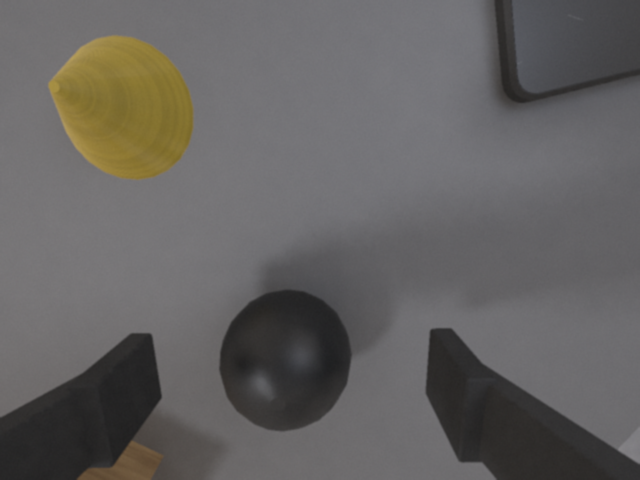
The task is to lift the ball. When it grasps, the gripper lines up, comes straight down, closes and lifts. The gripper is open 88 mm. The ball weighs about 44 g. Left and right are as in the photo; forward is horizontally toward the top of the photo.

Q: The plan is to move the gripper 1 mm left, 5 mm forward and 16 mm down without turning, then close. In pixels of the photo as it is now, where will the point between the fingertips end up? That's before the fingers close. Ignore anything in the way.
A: (294, 326)

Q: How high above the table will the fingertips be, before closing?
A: 31 mm

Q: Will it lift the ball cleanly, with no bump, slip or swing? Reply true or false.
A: true
